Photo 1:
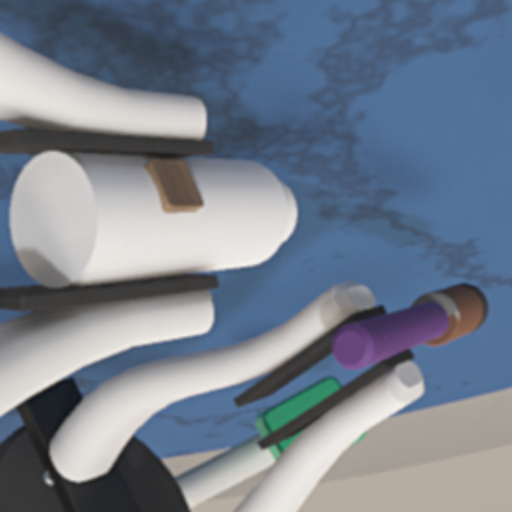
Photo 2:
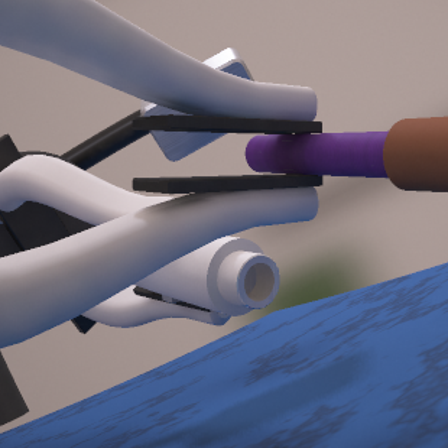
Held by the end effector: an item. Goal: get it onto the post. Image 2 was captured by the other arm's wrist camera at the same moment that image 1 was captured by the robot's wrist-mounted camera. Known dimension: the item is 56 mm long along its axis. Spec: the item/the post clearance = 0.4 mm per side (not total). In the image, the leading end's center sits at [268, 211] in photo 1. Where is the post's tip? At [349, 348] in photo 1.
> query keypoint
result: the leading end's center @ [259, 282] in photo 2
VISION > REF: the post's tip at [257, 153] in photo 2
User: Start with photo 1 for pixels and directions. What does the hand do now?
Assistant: Tilt the item's tail end 4° to the near side, pivoting on its leading end. Move the item 29 mm toward the bottom of the picture and 13 mm to the near side. Then push it straight on.
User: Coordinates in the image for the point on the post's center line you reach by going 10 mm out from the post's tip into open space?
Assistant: [326, 355]
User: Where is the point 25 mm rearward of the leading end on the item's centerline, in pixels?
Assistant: [186, 215]
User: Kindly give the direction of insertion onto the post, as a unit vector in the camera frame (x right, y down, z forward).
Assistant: [0.54, 0.08, 0.84]
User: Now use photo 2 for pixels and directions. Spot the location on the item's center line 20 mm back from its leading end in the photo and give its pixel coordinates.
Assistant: [211, 271]
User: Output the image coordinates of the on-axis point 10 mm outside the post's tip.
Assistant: [235, 153]
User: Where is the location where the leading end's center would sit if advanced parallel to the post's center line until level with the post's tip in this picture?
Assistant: [261, 282]
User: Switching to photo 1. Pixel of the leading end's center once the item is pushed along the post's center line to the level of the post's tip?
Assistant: [269, 211]
